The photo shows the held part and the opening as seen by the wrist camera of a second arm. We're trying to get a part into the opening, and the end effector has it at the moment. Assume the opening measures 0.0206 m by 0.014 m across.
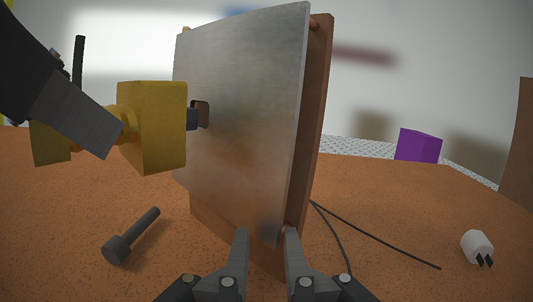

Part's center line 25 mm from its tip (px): (150, 120)

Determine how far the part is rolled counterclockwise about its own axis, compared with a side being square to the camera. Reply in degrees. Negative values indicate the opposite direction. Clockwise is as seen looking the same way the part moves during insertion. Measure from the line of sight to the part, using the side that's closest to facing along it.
-10
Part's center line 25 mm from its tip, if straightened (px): (150, 120)

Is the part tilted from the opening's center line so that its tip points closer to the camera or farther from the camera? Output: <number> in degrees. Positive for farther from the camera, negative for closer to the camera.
1
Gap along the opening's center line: 6 mm
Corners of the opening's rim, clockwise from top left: (190, 100), (208, 103), (207, 127), (189, 122)

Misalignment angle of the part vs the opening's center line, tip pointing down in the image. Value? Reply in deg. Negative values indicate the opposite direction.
0
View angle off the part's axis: 59 degrees
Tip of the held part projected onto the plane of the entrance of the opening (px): (198, 116)
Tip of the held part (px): (189, 117)
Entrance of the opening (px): (198, 113)
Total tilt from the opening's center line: 1 degree
